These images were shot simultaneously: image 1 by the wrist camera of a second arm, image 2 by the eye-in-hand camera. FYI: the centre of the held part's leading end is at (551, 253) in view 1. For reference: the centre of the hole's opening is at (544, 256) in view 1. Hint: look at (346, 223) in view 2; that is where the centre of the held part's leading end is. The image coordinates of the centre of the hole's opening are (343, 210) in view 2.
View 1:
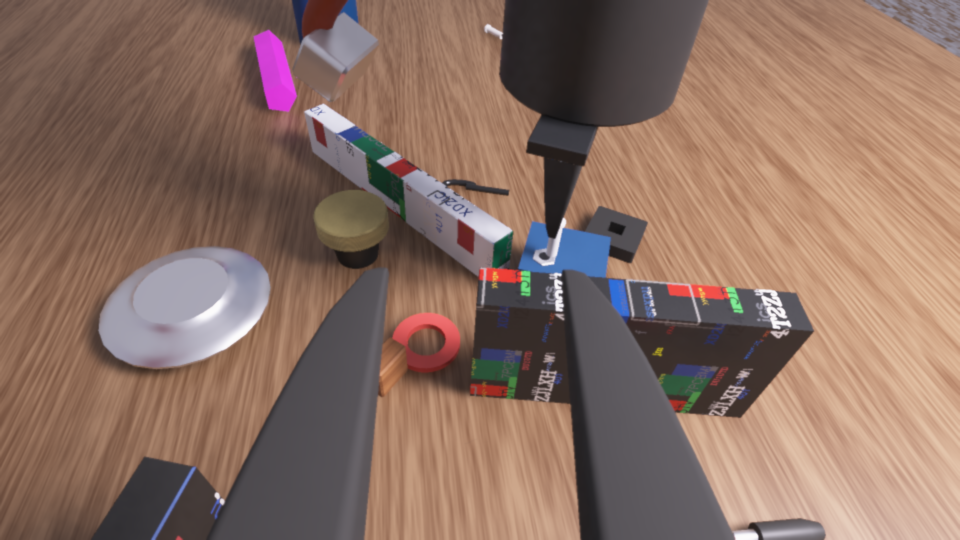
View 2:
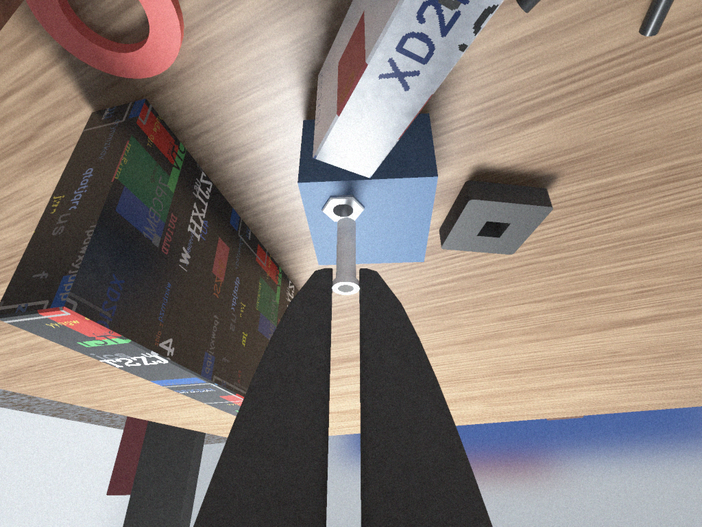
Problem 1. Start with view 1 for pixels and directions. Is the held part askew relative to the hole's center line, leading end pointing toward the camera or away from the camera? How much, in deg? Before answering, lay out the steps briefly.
Leading end at (551, 253)
10 mm back along its center line: (553, 240)
If it were straight, that would be at (554, 240)
The difference has a component of 0.0 px toward the camera
At about 1.23 px/mm, that's 0.0 / 1.23 = 0.0 mm
Its tail end leans asin(0.0 / 10) = 0° that way
So: 0°

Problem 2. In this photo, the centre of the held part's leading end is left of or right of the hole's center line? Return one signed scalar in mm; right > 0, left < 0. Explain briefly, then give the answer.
Leading end at (551, 253), hole at (544, 256)
Gap along the axis ≈ 2.5 mm
Pushed straight in, it lands at (550, 256)
Its miss has a component of 6.1 px right
Scale that way ≈ 1.78 px/mm
Offset = 6.1 / 1.78 = 3.4 mm
So: 3.4
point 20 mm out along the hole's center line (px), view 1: (549, 229)
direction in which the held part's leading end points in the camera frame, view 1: [-0.05, 0.69, 0.72]
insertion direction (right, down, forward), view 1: [-0.05, 0.69, 0.72]
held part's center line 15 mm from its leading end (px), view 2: (346, 262)
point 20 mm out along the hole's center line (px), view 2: (342, 263)
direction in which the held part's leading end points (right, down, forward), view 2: [0.00, -0.86, 0.51]
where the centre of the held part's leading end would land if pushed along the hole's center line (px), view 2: (346, 217)

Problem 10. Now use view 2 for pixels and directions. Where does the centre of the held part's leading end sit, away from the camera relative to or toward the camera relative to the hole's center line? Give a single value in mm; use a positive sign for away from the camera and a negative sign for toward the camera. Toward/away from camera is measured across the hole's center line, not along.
3.3
